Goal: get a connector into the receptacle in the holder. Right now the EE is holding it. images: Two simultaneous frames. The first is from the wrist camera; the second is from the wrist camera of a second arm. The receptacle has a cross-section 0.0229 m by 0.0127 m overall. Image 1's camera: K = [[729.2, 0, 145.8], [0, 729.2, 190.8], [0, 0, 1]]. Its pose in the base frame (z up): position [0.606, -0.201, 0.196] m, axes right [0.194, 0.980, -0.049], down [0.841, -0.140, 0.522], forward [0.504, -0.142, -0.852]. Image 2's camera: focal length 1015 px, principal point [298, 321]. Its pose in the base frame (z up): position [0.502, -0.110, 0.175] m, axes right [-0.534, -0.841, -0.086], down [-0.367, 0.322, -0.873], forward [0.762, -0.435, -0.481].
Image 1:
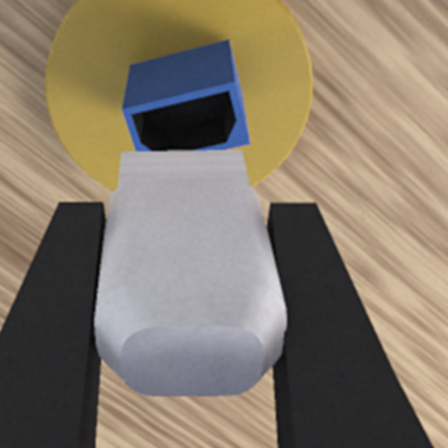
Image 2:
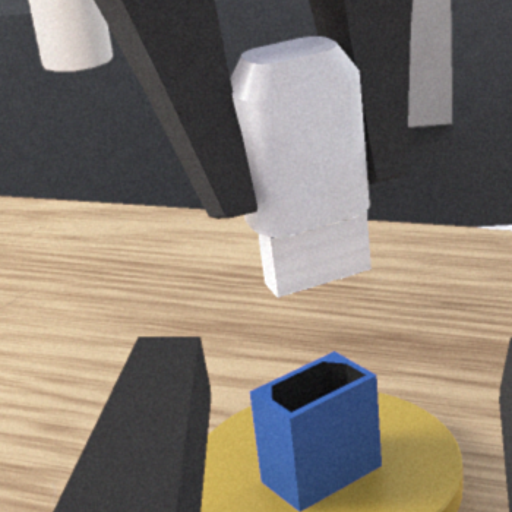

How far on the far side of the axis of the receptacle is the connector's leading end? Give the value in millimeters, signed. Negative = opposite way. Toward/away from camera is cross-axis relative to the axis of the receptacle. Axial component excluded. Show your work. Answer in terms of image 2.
Image 2: leading end at [314, 272], receptacle at [313, 383]
Image 1: leading end at [181, 179], receptacle at [186, 126]
Let g be the gap along the axis, d the offset away from image 2's camera, and s the offset to the right in image 2
s ≈ 2.5 mm
In image 2 it looks 24.4 mm out along the axis: 0.85 g + 0.53 d = 24.4
In image 1 it looks 9.9 mm out along the axis: 0.44 g + 0.84 d - 0.32 s = 9.9
Solving: g = 30.8 mm, d = -3.4 mm
Answer: -3.4
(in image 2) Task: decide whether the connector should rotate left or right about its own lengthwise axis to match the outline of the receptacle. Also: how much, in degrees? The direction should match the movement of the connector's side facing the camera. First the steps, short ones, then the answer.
Across its leading end, its midline runs from [267, 286] to [359, 259]
Matched to the receptacle, that would run from [273, 291] to [352, 254]
So it's rolled about 15° left
Answer: right, 15°
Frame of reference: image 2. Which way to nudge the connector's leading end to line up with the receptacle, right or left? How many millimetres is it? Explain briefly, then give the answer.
Leading end at [314, 272], receptacle at [313, 383]
Gap along the axis ≈ 31.3 mm
Pushed straight in, it lands at [324, 391]
Its miss has a component of 10.4 px right
Scale that way ≈ 4.19 px/mm
Offset = 10.4 / 4.19 = 2.5 mm
Answer: left, 2.5 mm
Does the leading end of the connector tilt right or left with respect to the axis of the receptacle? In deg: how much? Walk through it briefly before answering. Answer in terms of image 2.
Leading end at [314, 272]
50 mm back along its center line: [289, 50]
If it were straight, that would be at [294, 47]
The difference has a component of 5.4 px left
At about 5.06 px/mm, that's 5.4 / 5.06 = 1.1 mm
Its back end leans asin(1.1 / 50) = 1° that way, so its leading end points right
Answer: right, 1°
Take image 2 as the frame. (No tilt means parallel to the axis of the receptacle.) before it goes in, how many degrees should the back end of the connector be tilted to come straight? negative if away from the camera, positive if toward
-2°
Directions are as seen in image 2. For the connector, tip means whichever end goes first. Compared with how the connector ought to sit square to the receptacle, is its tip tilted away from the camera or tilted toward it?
Away from the camera
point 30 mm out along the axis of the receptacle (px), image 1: [186, 195]
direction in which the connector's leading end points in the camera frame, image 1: [0.01, -0.49, 0.87]
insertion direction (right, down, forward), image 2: [0.09, 0.87, 0.48]
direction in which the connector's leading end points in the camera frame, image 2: [0.11, 0.85, 0.52]
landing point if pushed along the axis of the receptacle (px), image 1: [182, 109]
